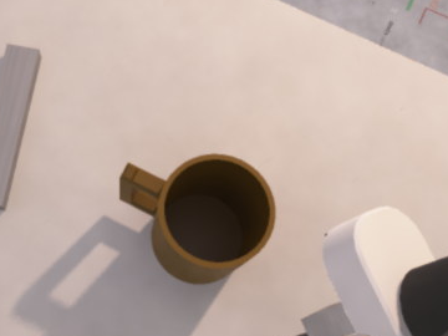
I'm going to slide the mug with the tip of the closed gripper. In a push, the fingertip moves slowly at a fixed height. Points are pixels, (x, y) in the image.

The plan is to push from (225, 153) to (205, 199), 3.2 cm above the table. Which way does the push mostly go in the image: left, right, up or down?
down

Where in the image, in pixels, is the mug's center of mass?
(197, 222)

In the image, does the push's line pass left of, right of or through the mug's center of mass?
Through it

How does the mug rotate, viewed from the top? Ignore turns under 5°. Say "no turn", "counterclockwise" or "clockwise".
no turn
